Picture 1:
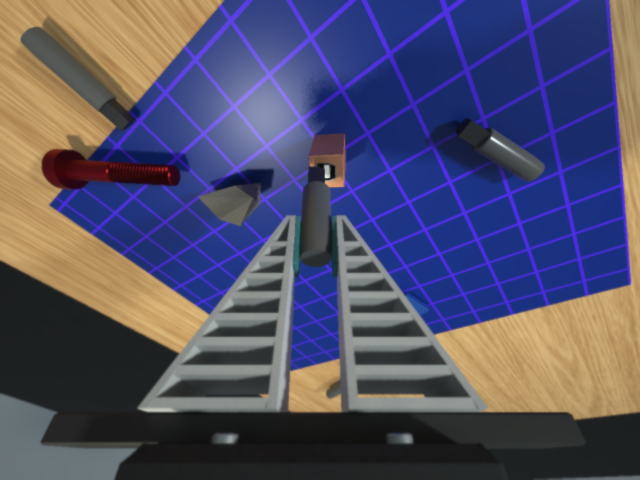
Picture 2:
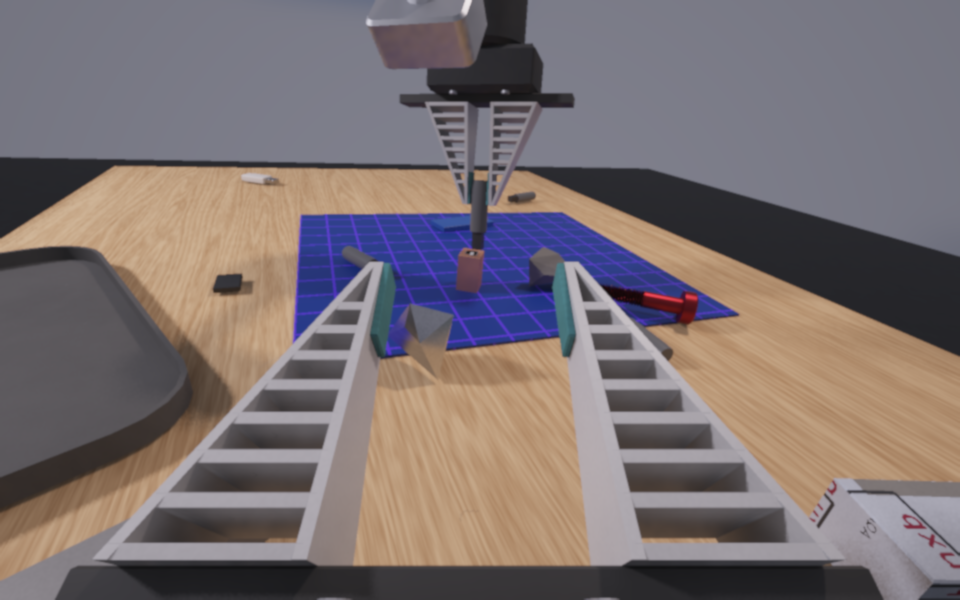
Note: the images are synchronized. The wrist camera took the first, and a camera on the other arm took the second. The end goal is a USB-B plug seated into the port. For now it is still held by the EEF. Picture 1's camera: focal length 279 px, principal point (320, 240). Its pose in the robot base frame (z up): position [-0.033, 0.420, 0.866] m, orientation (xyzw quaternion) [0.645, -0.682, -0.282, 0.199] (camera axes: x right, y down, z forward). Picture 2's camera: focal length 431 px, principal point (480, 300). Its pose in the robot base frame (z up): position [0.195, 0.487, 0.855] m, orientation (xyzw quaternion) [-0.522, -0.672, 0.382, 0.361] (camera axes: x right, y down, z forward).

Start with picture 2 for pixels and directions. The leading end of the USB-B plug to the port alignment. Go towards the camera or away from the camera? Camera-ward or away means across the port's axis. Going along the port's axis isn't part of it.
away

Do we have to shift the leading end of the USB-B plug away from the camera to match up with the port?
yes

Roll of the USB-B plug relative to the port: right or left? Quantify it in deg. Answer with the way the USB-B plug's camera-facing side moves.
left, 5.7 degrees

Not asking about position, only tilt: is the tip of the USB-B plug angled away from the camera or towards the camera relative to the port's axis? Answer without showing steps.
towards

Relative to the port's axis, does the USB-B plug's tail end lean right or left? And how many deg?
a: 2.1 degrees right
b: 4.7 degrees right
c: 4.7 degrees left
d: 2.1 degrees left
d

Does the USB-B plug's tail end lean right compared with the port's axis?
no
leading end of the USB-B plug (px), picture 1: (316, 173)
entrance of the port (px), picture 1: (326, 172)
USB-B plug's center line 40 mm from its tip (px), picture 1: (315, 242)
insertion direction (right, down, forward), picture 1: [0.09, -0.64, 0.76]
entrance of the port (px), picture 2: (471, 252)
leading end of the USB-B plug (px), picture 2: (477, 249)
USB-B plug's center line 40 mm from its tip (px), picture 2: (480, 191)
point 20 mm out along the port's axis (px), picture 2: (473, 226)
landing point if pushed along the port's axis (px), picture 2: (476, 254)
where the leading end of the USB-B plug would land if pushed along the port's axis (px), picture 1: (317, 169)
